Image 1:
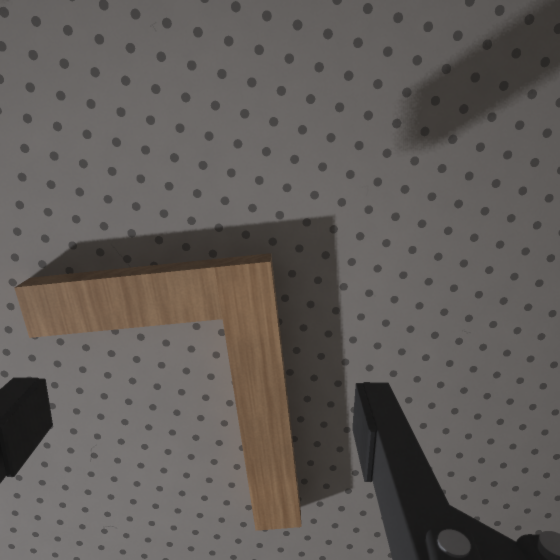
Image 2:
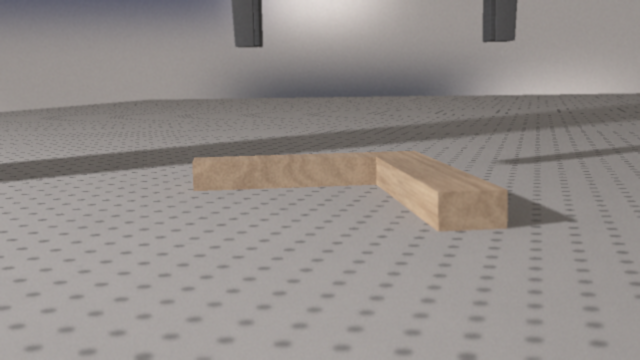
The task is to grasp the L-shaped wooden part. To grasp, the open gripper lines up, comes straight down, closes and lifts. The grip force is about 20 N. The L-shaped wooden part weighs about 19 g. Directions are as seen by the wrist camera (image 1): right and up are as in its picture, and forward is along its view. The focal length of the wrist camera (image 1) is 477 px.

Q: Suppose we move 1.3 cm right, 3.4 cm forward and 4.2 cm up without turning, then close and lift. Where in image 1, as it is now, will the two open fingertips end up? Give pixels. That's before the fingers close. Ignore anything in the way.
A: (138, 246) and (376, 249)

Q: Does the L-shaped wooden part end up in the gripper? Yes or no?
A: No

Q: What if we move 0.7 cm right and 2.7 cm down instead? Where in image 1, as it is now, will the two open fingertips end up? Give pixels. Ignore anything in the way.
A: (77, 506) and (380, 510)

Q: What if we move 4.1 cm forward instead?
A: (108, 370) and (335, 374)

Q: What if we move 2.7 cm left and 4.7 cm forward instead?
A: (38, 367) and (256, 370)
